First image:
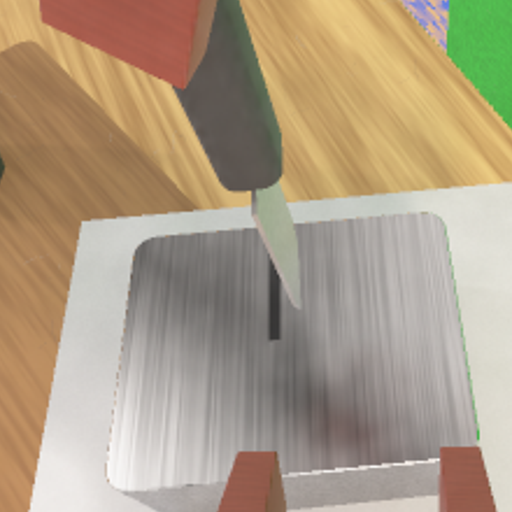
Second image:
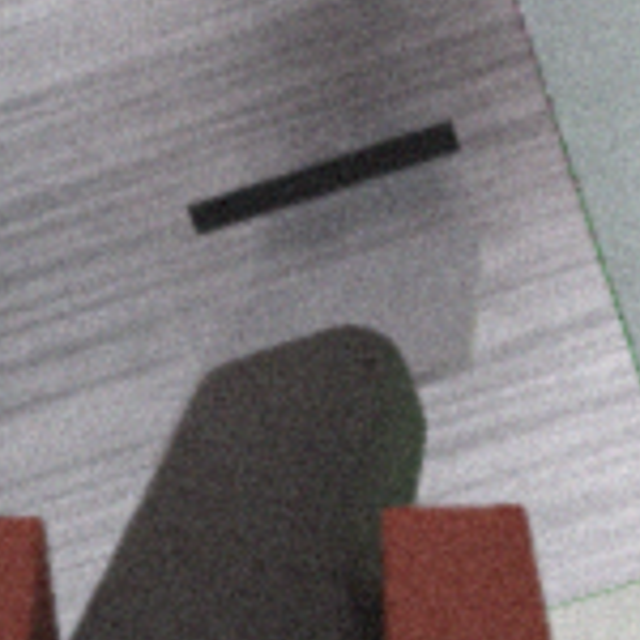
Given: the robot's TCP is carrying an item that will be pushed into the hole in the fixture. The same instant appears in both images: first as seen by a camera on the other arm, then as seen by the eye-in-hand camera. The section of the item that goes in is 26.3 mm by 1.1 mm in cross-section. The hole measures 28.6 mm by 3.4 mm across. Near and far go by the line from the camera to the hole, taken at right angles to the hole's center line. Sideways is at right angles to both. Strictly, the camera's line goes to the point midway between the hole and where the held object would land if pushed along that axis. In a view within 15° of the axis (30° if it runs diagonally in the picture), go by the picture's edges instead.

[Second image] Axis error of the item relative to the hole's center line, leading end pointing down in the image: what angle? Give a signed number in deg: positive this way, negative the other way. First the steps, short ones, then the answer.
Leading end at (361, 260)
50 mm back along its center line: (309, 418)
If it were straight, that would be at (344, 427)
The difference has a component of 8.4 px up in the image
At about 12.42 px/mm, that's 8.4 / 12.42 = 0.7 mm
Its back end leans asin(0.7 / 50) = 1° that way, so its leading end points down in the image
Final answer: 1

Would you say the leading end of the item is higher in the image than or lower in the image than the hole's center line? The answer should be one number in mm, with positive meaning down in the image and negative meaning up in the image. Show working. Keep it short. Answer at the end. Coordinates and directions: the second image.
Leading end at (361, 260), hole at (323, 178)
Gap along the axis ≈ 6.6 mm
Pushed straight in, it lands at (362, 244)
Its miss has a component of 65.6 px down in the image
Scale that way ≈ 9.57 px/mm
Offset = 65.6 / 9.57 = 6.9 mm
Final answer: 6.9

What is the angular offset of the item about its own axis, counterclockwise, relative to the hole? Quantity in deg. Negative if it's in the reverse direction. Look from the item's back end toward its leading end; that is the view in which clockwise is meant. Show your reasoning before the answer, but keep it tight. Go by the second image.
Across its leading end, its midline runs from (265, 293) to (458, 228)
Matched to the hole, that would run from (264, 291) to (459, 230)
So it's rolled about 1° counterclockwise
Final answer: 1

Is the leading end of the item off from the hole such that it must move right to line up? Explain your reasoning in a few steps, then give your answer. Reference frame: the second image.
Leading end at (361, 260), hole at (323, 178)
Gap along the axis ≈ 6.6 mm
Pushed straight in, it lands at (362, 244)
Its miss has a component of 39.6 px right
Scale that way ≈ 9.79 px/mm
Offset = 39.6 / 9.79 = 4.0 mm
Final answer: no

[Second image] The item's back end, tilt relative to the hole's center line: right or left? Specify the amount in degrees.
left, 3°

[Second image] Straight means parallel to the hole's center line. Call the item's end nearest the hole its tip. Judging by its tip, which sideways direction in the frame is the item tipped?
Right
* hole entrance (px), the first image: (274, 294)
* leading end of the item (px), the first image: (298, 275)
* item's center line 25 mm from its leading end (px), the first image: (278, 225)
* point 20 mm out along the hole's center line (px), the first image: (259, 256)
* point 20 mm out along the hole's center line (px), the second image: (314, 226)
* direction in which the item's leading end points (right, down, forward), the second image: [0.09, -0.12, 0.99]
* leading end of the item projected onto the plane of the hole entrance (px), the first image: (302, 287)
